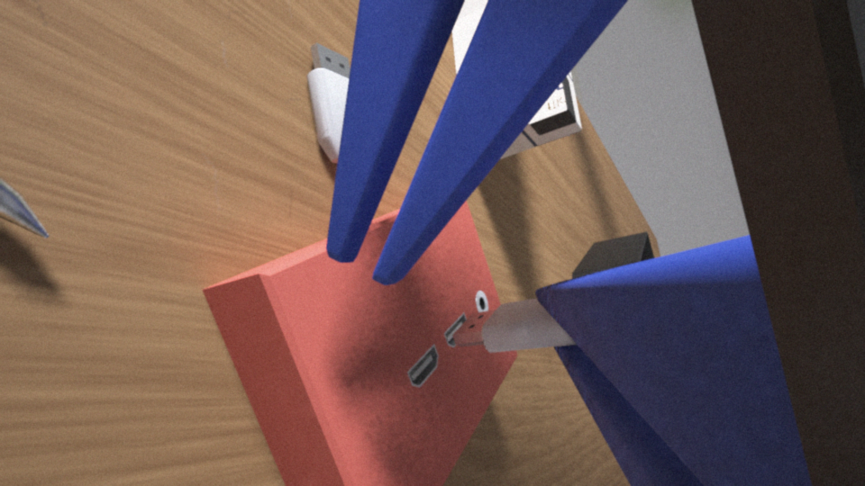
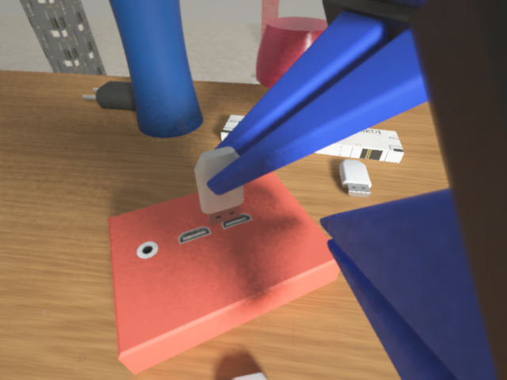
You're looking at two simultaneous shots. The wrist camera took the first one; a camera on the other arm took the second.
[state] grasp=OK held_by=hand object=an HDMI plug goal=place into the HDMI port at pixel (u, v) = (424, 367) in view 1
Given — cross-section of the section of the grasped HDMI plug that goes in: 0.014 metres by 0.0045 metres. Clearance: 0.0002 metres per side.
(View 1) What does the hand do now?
Move the HDMI plug 8 mm toward the bottom of the picture and 5 mm nearer to the camera. Then guide it straight in.

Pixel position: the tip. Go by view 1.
(465, 331)

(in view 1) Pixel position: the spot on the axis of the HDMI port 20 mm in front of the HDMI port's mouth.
(492, 361)

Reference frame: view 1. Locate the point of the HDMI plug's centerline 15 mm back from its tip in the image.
(516, 324)

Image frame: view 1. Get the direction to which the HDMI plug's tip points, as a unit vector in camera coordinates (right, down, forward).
[-0.83, 0.22, 0.52]

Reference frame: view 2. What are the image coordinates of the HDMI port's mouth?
(236, 220)

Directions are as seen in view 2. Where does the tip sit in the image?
(224, 218)

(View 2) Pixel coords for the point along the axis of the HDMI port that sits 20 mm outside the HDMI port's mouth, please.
(234, 191)

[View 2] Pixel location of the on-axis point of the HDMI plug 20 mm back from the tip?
(221, 185)

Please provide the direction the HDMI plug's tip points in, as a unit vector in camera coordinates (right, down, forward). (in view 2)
[-0.01, 0.74, 0.67]

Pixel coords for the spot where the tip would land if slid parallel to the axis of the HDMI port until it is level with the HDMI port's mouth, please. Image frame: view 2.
(225, 233)

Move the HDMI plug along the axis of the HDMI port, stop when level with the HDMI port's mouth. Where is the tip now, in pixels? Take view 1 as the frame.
(431, 335)

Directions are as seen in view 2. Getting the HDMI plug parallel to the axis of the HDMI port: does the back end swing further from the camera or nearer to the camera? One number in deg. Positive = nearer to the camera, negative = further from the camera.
0.0

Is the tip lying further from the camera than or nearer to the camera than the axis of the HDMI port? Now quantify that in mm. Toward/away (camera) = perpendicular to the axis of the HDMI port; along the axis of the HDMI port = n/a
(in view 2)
8 mm nearer
